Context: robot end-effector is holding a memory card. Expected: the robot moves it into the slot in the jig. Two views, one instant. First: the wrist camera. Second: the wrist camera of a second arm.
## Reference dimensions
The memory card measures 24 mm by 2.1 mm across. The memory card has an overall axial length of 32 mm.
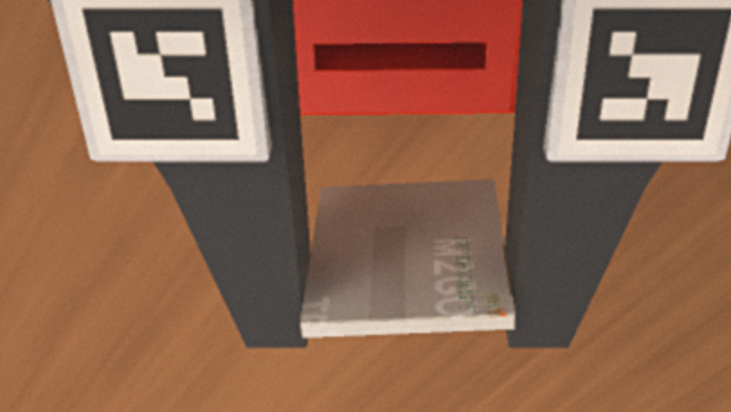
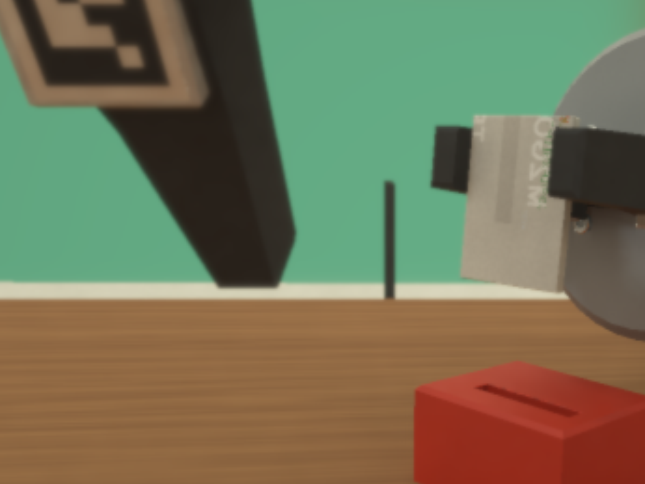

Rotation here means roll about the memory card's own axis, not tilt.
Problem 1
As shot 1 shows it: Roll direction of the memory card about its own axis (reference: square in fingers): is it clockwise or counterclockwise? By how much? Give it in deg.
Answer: Counterclockwise, 3 degrees

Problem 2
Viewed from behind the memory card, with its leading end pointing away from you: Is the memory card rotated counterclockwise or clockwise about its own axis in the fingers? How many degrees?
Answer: Counterclockwise, 3 degrees

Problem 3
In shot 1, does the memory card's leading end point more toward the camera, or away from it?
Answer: Away

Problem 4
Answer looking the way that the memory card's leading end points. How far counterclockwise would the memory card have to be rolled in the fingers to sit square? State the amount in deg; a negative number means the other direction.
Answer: -3
